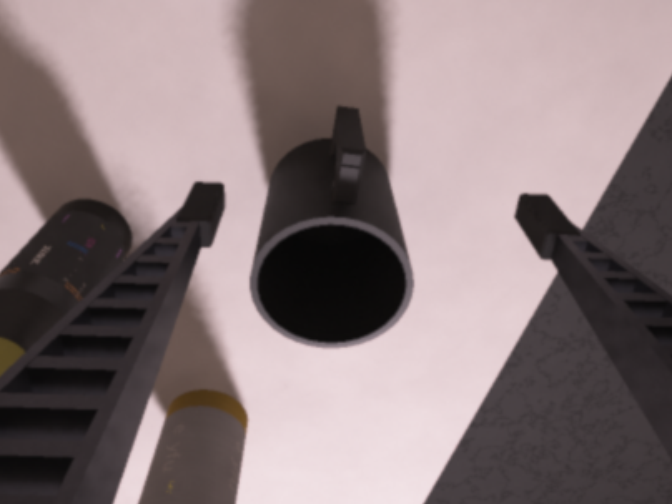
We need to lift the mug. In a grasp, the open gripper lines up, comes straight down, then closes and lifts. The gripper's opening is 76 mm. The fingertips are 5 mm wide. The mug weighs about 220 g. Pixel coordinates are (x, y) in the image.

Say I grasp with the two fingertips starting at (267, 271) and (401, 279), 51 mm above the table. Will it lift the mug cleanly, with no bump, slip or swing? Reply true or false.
false
